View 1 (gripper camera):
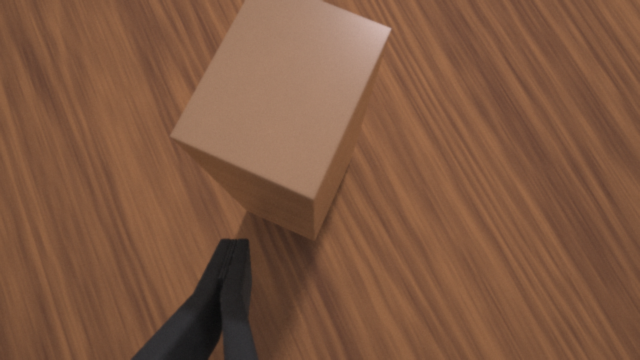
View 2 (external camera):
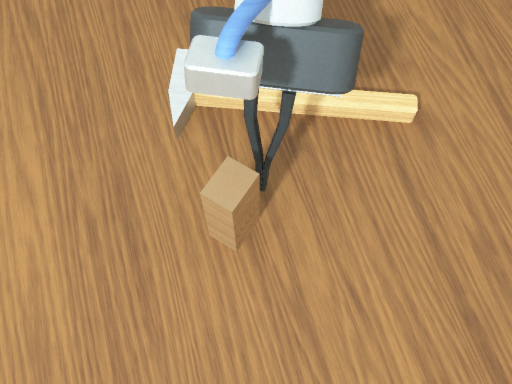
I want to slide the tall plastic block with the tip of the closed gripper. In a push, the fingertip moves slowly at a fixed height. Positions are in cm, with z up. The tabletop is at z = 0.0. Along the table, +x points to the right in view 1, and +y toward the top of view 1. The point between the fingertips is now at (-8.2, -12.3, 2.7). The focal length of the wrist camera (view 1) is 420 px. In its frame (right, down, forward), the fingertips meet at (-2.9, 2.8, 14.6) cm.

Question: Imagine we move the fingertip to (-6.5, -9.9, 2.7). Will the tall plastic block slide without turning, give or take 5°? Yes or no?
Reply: Yes

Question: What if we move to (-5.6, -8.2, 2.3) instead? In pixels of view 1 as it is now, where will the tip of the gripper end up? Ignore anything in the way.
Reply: (311, 151)

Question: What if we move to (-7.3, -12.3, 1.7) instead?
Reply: (265, 262)

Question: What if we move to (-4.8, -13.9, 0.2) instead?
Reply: (331, 304)
